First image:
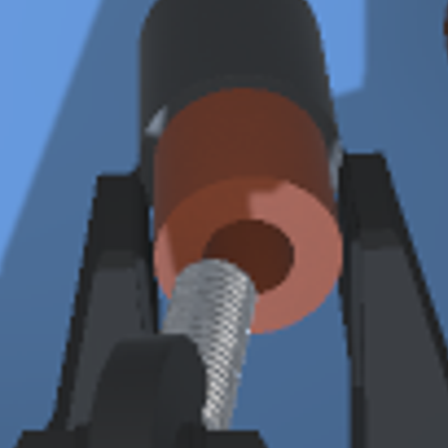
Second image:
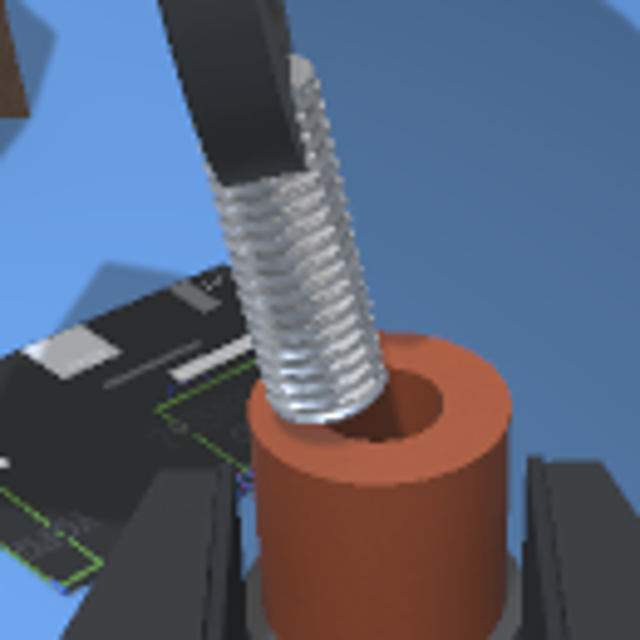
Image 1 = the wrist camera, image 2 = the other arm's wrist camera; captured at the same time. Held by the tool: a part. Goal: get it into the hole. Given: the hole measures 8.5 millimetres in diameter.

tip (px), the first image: (214, 293)
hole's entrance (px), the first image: (248, 258)
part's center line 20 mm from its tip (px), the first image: (181, 427)
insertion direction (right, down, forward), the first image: [-0.01, -0.61, 0.79]
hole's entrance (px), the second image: (379, 403)
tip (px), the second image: (327, 391)
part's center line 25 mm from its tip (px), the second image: (239, 37)
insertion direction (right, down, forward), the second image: [0.01, 0.81, 0.59]
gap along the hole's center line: 2.5 mm
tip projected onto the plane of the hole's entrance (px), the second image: (329, 422)
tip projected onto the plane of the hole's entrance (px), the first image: (214, 278)

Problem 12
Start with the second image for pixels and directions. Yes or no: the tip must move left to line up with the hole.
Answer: no

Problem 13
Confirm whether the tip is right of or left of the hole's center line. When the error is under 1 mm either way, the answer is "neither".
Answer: left

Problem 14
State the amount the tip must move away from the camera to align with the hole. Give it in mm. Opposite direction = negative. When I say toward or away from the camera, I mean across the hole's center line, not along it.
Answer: 1.9
